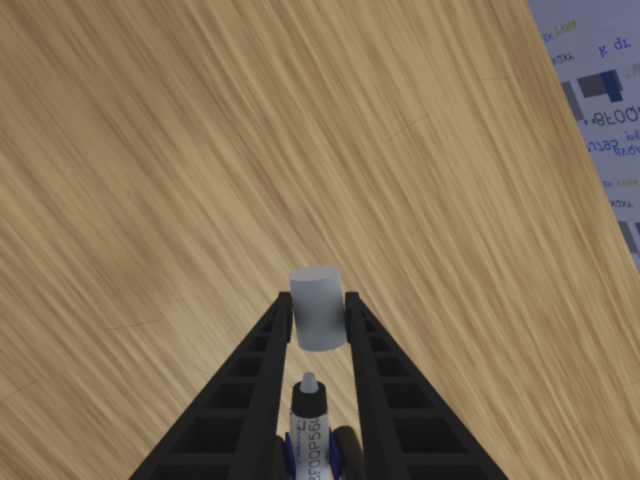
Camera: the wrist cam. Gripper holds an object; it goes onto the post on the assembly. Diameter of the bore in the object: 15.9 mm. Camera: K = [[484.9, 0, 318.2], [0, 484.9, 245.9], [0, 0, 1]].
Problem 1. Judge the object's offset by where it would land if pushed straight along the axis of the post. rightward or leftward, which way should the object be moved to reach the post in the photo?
leftward
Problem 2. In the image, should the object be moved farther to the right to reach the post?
No
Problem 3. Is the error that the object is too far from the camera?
Yes
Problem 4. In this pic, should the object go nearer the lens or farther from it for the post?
Nearer
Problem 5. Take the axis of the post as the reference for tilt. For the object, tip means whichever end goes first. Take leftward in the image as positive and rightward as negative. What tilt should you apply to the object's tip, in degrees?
7°
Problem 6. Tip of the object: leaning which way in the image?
Right
